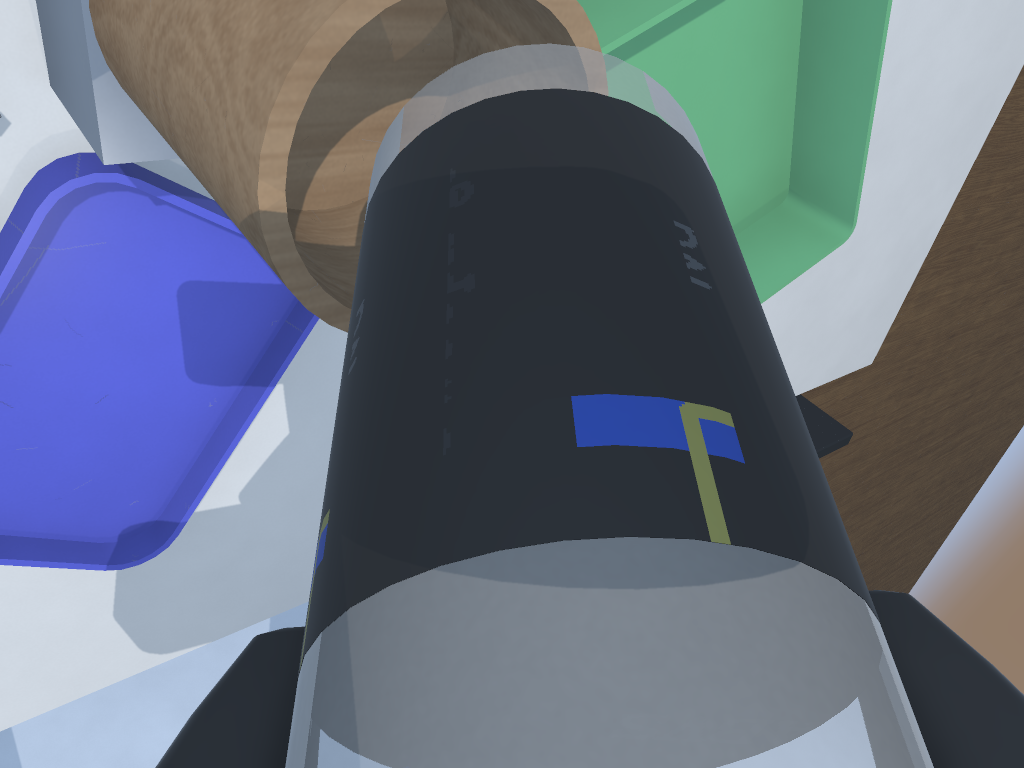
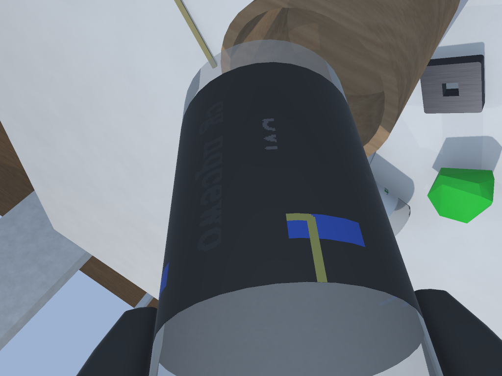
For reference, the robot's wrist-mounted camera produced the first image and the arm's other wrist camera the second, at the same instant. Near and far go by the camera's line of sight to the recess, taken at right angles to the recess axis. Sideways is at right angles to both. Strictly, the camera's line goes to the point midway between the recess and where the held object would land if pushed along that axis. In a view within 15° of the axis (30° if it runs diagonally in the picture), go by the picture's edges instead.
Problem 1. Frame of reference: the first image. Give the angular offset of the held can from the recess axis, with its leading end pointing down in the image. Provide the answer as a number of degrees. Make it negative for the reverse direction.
-25
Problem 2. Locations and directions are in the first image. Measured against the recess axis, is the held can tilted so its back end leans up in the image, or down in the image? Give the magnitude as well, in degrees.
down, 25 deg
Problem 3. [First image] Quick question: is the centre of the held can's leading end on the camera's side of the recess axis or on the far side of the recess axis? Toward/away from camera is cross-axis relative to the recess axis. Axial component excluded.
far side
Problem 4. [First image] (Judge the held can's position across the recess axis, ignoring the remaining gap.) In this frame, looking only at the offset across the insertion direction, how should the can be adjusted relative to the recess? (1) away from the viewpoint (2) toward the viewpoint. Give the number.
2
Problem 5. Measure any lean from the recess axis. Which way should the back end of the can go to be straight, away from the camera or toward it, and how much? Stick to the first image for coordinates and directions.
Away from the camera, 22 degrees.
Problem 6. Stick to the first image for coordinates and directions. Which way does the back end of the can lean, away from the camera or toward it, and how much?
Toward the camera, 22 degrees.
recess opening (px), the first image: (452, 170)
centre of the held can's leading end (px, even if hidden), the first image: (537, 199)
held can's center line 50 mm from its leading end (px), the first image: (567, 490)
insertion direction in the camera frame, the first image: [-0.57, -0.56, 0.60]
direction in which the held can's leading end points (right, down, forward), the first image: [-0.04, -0.72, 0.69]
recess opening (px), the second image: (300, 92)
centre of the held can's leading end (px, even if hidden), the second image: (263, 111)
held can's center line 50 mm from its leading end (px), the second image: (278, 252)
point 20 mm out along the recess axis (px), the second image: (269, 129)
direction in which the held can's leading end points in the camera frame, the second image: [-0.04, -0.72, 0.69]
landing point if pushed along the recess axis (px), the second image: (285, 86)
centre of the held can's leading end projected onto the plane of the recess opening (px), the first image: (483, 160)
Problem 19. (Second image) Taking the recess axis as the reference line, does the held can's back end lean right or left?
right
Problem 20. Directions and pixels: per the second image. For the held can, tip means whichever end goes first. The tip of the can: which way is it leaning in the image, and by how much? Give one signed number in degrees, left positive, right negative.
26°
